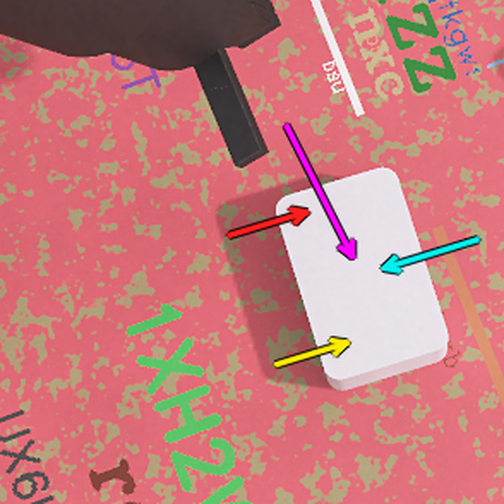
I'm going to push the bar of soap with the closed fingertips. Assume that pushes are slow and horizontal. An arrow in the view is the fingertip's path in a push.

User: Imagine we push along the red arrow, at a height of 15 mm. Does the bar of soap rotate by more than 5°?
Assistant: Yes.

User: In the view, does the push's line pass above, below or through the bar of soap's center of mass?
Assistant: Above it

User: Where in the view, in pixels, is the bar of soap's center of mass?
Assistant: [362, 279]

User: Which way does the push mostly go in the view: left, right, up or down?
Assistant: right

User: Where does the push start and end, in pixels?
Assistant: From [229, 235] to [306, 212]
